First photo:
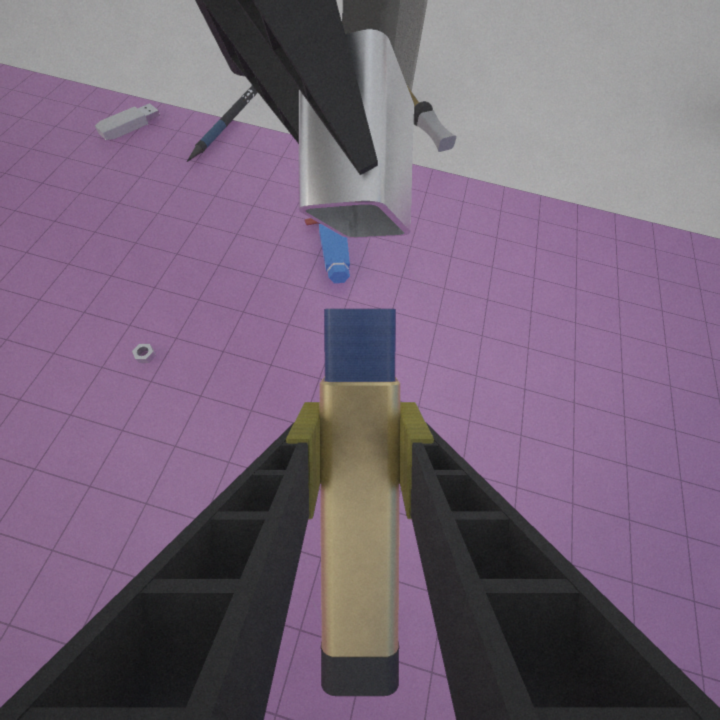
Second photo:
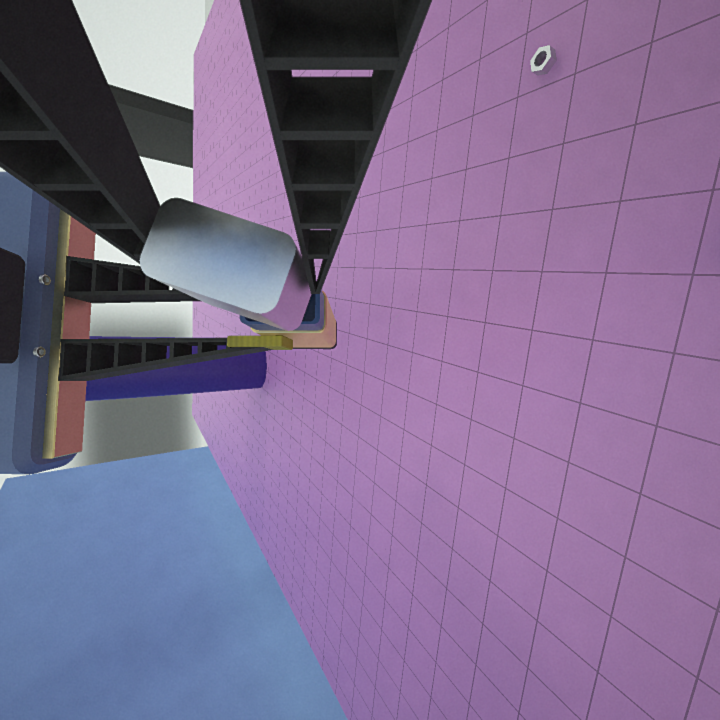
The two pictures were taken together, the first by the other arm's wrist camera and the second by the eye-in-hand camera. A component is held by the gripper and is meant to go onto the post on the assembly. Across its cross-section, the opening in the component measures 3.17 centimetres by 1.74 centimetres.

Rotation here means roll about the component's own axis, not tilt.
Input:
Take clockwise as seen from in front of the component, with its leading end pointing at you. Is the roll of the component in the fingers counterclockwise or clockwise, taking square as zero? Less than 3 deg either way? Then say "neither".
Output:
counterclockwise

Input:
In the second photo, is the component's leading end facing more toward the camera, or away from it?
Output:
away

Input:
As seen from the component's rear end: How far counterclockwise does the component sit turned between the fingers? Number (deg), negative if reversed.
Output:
-19
